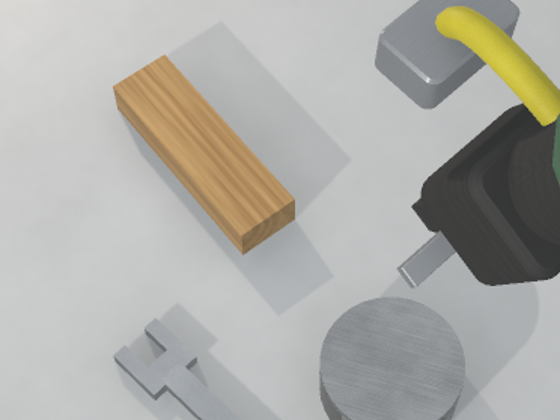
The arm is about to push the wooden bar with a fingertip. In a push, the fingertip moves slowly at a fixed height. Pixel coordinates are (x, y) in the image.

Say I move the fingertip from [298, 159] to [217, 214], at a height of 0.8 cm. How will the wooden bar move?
It slides, and turns clockwise by about 30° (seen from above).
